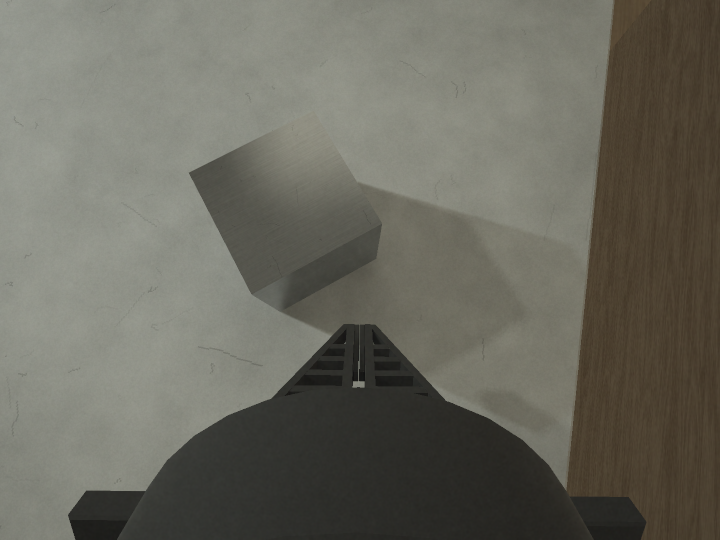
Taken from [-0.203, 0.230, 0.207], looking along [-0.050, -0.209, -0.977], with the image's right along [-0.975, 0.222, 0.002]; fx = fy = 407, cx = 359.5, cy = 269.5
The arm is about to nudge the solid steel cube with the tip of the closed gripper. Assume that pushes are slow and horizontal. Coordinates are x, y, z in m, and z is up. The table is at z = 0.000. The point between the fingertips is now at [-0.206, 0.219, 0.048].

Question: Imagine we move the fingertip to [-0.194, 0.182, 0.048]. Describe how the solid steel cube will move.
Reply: It slides along with almost no turn.

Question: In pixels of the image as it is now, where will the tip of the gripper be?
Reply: [311, 247]

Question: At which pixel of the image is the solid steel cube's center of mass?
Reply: [295, 221]

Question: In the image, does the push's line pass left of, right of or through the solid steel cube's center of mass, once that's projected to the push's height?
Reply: Through it
